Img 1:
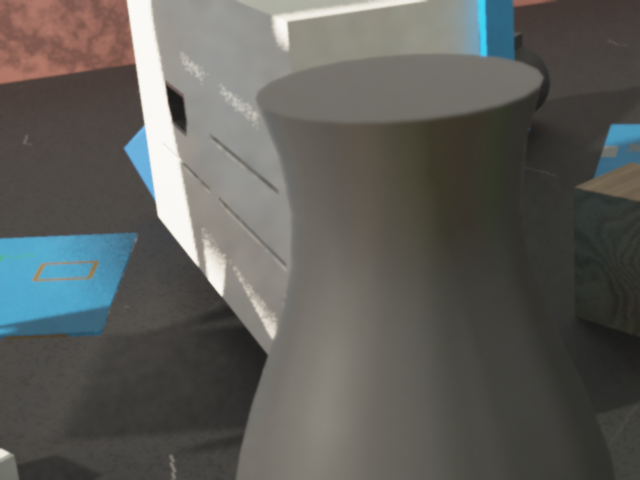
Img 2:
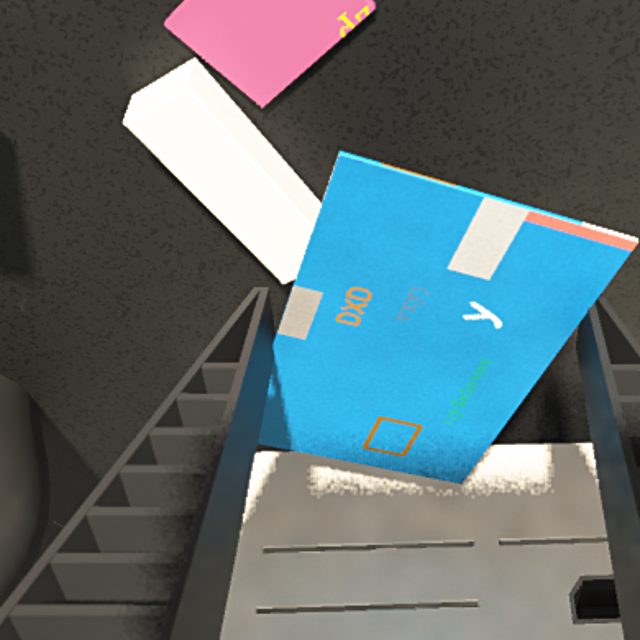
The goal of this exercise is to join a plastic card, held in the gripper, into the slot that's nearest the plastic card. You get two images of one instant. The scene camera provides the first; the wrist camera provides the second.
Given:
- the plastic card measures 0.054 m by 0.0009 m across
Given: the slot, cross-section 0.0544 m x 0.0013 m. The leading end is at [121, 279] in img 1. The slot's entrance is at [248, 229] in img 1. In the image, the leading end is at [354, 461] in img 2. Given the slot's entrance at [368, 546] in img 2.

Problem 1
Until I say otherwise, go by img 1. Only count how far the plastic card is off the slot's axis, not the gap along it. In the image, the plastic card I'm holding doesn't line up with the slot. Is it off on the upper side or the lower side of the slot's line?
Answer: lower

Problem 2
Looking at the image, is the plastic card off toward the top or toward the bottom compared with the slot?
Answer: It's off toward the bottom of the image.

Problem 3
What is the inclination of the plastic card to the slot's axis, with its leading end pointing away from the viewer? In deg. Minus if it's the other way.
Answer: -18

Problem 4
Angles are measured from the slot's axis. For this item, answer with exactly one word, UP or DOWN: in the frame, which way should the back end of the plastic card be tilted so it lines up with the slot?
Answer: DOWN

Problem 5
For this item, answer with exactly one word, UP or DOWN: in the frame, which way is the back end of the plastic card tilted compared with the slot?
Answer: UP

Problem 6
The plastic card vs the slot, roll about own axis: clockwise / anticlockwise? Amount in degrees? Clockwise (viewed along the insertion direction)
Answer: Clockwise, 2°

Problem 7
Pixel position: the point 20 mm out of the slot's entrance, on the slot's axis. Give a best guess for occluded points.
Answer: [165, 246]

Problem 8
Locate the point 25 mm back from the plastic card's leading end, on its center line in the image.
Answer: [11, 283]

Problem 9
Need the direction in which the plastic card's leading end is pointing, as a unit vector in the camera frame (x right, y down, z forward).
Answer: [1.00, -0.04, 0.00]

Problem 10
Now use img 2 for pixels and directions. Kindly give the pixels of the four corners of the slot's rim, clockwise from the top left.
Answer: [267, 547], [469, 541], [469, 545], [267, 551]

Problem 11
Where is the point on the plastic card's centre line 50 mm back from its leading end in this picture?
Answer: [424, 331]

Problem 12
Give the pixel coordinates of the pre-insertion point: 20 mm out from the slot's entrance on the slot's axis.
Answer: [363, 505]

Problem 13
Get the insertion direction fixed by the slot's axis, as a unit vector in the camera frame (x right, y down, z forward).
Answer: [0.00, 0.67, 0.74]

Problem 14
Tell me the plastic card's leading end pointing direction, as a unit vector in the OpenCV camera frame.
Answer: [-0.35, 0.61, 0.71]

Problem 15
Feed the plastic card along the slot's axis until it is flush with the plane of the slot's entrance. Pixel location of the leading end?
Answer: [363, 529]

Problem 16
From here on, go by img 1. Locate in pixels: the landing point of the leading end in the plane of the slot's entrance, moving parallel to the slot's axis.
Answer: [252, 251]
